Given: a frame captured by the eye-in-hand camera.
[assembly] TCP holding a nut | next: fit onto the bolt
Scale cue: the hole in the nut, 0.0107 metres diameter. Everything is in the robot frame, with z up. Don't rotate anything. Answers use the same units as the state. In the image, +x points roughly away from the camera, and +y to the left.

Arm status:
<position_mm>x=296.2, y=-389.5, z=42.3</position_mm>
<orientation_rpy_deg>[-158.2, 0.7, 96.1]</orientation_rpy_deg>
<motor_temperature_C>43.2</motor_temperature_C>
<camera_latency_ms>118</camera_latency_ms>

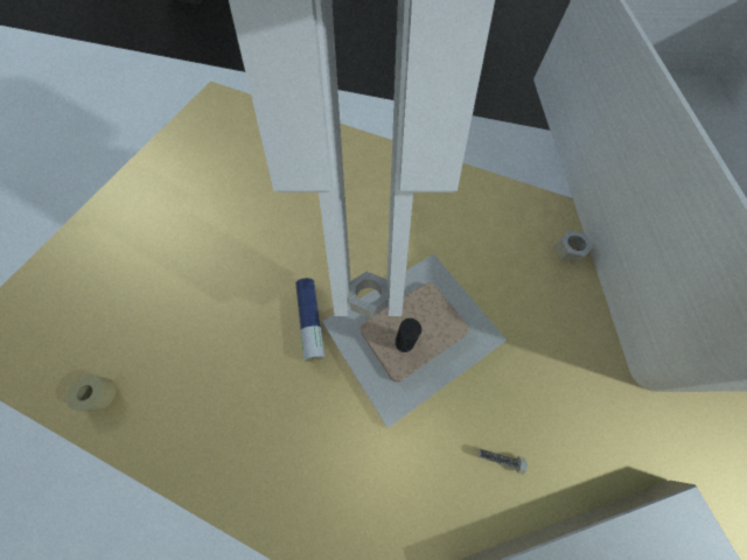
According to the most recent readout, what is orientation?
[-158.2, 0.7, 96.1]

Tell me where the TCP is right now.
x=296.2, y=-389.5, z=42.3

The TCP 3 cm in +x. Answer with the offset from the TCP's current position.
x=30.0, y=0.0, z=0.0
